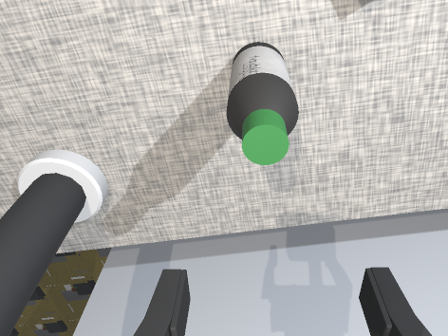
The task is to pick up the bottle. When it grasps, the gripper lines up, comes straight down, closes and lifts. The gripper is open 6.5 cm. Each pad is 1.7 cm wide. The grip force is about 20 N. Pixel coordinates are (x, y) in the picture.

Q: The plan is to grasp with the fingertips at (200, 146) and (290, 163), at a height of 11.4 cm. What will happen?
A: The fingers miss it, and close on air.
